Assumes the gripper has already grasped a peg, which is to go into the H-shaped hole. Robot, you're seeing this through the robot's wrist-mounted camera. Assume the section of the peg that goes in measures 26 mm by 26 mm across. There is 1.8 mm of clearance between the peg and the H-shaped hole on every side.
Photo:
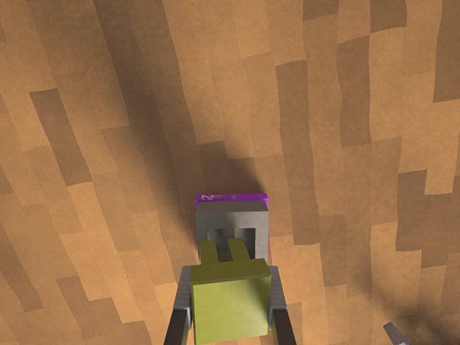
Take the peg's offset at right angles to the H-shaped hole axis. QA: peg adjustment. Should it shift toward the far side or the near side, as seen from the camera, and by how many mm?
Near side, 4 mm
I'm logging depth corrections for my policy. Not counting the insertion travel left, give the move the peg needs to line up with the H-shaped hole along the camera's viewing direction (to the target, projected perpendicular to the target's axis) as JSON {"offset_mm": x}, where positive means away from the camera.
{"offset_mm": -4}
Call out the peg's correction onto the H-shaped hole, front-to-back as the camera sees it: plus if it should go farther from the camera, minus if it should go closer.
-4 mm
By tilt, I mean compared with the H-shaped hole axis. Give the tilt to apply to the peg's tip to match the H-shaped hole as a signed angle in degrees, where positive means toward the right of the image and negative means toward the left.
+9°
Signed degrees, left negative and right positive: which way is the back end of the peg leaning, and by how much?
+9°
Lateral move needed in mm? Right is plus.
7 mm
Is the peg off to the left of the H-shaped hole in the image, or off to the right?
It's off to the left.
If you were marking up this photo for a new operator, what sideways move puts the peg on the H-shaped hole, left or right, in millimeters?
Right, 7 mm
